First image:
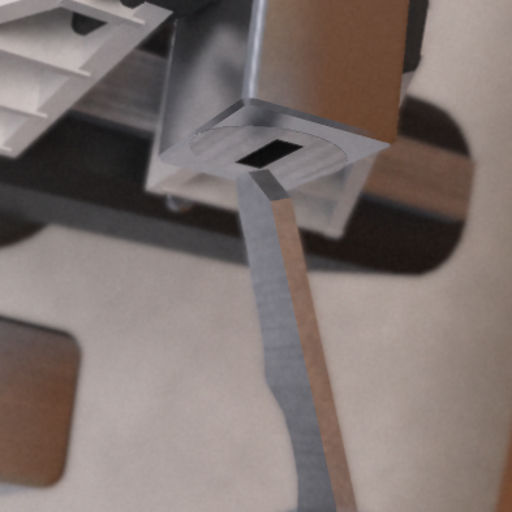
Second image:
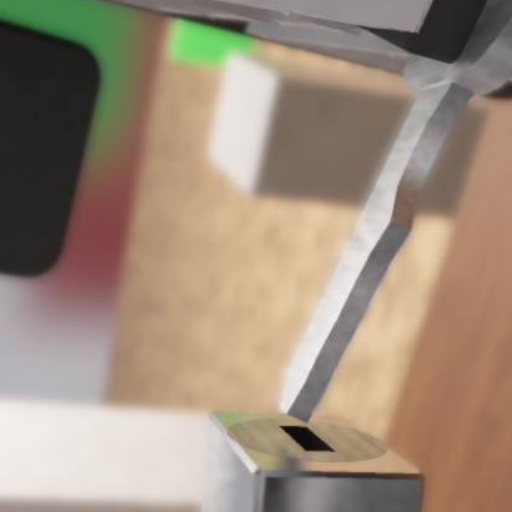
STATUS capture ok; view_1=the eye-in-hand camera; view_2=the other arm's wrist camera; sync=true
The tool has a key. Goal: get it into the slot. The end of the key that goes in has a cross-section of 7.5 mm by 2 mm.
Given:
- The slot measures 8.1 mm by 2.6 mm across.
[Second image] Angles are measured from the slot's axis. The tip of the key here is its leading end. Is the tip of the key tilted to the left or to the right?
The tip is tilted to the left.
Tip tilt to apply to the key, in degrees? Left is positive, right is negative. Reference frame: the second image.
-20°
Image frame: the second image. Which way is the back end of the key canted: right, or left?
It's canted right.
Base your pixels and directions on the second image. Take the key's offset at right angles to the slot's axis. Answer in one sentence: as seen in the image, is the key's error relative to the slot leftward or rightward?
Its error is leftward.
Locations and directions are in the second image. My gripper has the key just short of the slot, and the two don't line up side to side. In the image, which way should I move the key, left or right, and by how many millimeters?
Right, 1.2 mm
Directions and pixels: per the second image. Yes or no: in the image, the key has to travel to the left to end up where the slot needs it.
No
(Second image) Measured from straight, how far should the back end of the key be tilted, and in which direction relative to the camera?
6°, toward the camera
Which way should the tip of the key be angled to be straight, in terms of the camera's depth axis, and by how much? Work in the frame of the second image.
Away from the camera, 6°
